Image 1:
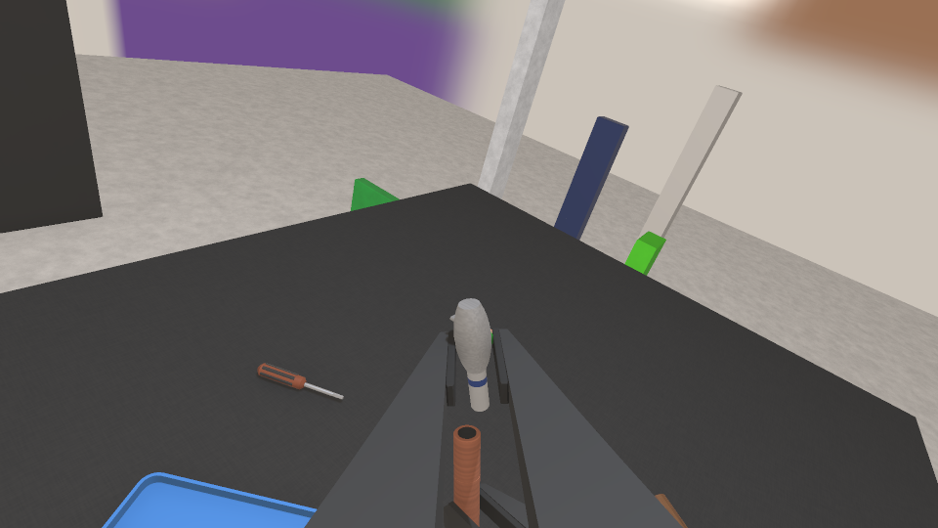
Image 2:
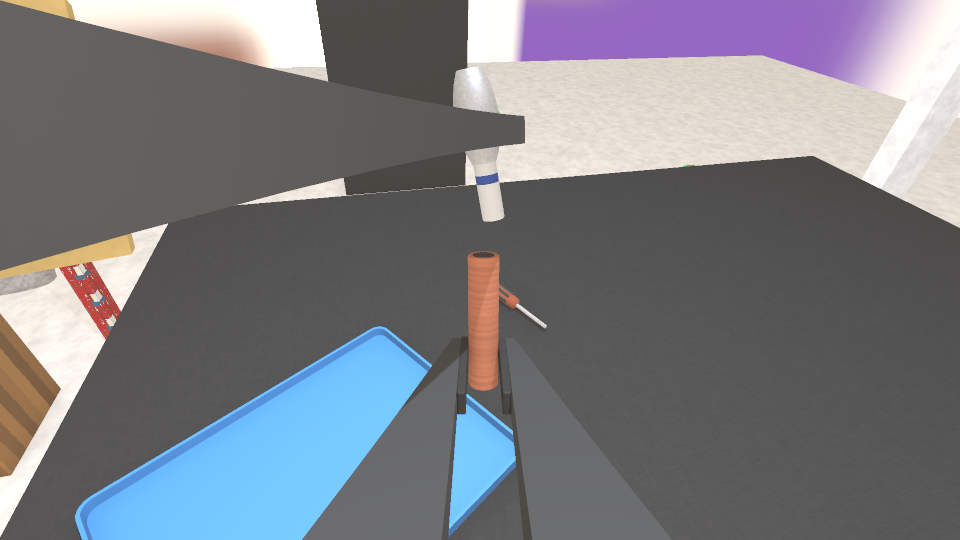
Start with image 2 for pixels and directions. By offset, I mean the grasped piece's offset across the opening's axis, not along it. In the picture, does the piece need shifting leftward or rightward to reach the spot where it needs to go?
It needs shifting leftward.

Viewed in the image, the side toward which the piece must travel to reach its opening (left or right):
Left

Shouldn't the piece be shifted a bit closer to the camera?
No

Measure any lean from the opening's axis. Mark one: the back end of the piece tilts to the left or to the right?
left

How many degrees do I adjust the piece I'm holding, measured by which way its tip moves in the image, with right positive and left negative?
-10°

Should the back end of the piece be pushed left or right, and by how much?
Right, 10°

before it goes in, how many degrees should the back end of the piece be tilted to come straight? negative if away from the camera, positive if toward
-3°

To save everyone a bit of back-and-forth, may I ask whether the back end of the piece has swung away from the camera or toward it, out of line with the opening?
Toward

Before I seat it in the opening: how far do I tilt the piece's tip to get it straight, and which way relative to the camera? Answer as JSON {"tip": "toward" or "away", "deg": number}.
{"tip": "toward", "deg": 3}
